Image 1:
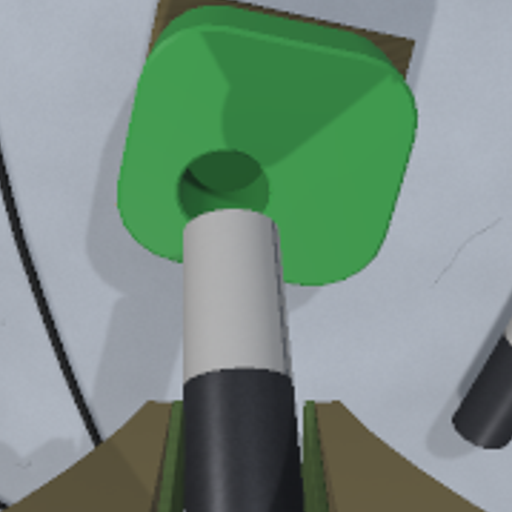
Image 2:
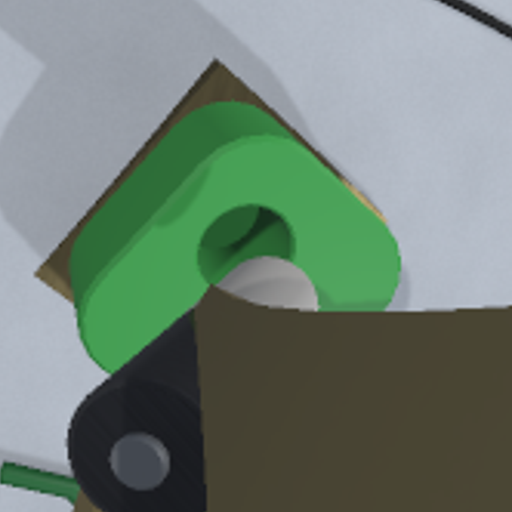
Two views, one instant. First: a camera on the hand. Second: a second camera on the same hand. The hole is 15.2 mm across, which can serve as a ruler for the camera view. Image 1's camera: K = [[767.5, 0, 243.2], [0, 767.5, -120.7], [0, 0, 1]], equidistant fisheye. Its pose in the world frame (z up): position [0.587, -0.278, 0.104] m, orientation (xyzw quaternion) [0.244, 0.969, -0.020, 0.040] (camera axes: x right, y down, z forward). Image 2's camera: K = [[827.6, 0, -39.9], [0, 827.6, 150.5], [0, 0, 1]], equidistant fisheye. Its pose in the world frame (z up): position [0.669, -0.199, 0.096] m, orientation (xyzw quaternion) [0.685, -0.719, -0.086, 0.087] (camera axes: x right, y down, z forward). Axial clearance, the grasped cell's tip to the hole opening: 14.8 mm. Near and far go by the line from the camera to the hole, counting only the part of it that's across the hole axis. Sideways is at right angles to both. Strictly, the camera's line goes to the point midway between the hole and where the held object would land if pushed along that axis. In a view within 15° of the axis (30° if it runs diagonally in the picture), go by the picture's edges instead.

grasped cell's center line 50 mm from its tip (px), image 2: (142, 458)
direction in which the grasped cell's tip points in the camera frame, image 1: [-0.05, -0.53, 0.85]
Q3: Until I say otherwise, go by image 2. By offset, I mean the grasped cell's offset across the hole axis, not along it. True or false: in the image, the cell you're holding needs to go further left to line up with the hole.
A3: False
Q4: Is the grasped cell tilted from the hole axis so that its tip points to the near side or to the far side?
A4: far side
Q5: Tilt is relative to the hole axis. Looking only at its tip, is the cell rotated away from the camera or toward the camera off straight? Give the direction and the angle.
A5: Away from the camera, 27°
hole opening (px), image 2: (246, 253)
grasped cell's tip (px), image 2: (268, 307)
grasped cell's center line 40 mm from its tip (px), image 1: (243, 491)
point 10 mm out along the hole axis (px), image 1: (222, 218)
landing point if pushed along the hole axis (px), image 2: (240, 260)
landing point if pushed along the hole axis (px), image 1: (232, 194)
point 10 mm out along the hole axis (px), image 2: (264, 283)
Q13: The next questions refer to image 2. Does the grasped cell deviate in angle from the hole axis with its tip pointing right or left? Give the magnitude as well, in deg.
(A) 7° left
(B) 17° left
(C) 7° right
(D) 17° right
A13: D
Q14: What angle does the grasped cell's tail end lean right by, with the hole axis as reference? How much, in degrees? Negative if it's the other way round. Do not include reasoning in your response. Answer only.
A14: -17
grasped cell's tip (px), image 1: (230, 232)
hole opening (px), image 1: (224, 193)
